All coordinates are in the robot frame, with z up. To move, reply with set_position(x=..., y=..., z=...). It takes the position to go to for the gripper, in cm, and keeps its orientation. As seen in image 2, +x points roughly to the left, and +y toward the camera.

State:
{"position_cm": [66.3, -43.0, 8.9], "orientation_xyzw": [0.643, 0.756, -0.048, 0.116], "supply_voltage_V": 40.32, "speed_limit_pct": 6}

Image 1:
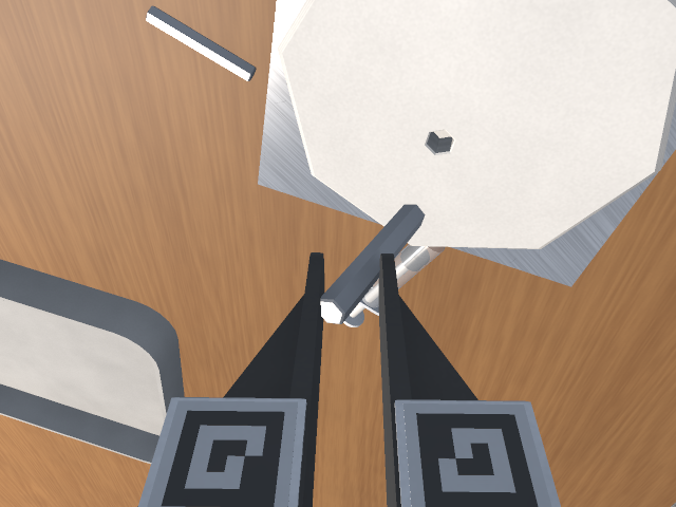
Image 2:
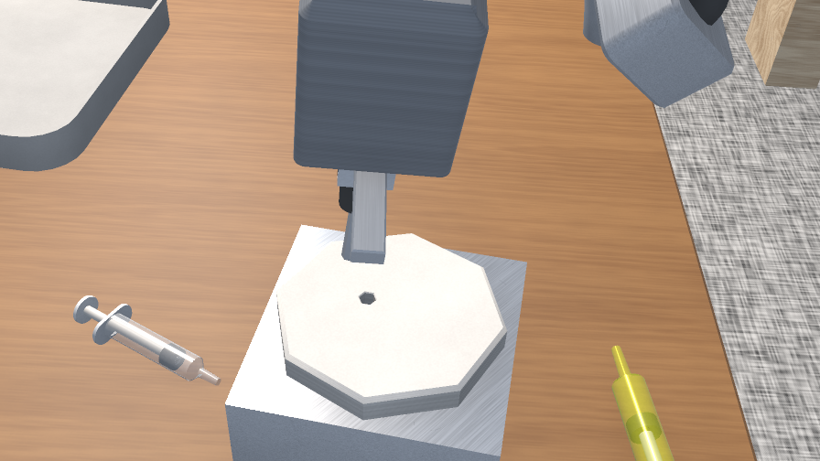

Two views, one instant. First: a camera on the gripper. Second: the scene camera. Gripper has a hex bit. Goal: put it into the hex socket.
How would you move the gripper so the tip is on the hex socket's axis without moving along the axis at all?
set_position(x=65.6, y=-42.9, z=8.9)
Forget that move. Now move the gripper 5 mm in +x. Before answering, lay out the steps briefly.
Now at [66.3, -43.0, 8.9]
Move by [0.5, 0.0, 0.0]
x: 66.3 + 0.5 = 66.8
y: -43.0 + 0.0 = -43.0
z: 8.9 + 0.0 = 8.9
Answer: set_position(x=66.8, y=-43.0, z=8.9)
